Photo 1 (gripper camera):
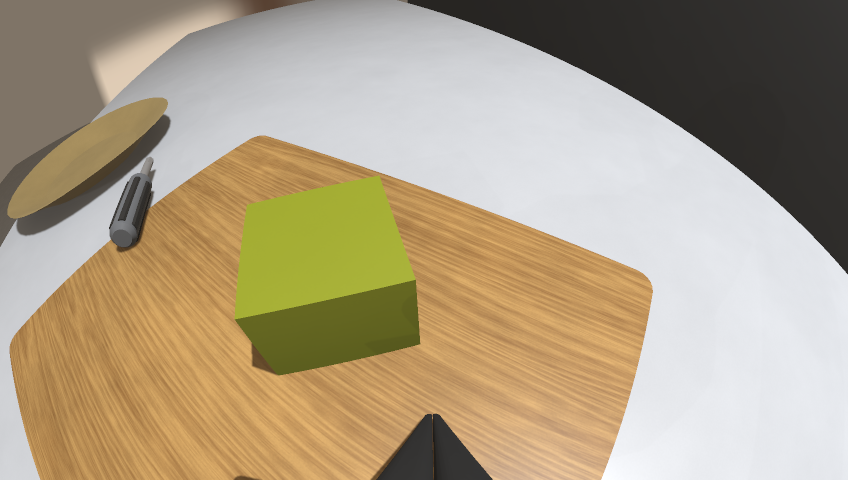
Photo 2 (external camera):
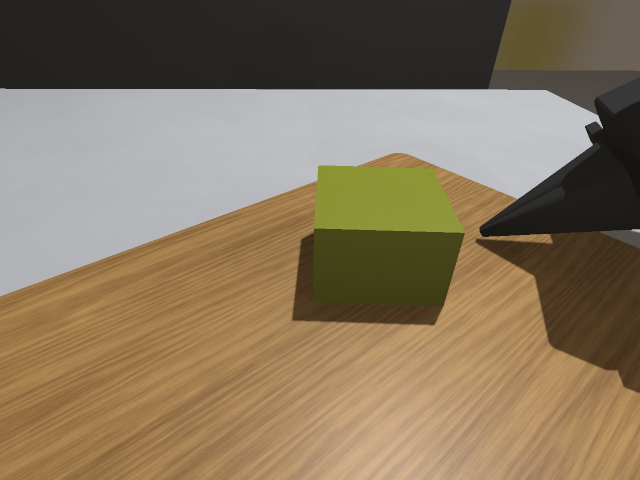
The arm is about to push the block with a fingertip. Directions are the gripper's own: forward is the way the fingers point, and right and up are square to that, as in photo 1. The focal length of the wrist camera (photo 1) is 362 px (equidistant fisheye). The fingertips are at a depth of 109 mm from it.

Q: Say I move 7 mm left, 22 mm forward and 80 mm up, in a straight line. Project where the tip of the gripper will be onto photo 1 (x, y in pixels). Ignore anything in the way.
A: (405, 172)

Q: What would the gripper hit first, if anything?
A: The block

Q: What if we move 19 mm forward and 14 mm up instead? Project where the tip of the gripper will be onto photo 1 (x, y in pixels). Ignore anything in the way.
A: (431, 355)

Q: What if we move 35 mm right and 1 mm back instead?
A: (536, 412)

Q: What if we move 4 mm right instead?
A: (445, 418)
